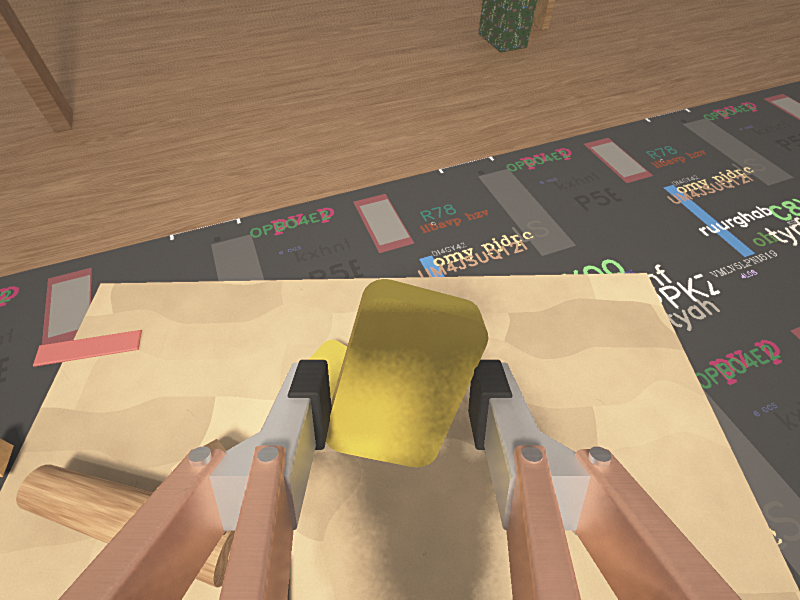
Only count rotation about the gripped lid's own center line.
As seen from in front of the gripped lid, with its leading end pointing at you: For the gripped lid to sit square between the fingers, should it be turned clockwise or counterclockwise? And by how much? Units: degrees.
Clockwise, 16.5°
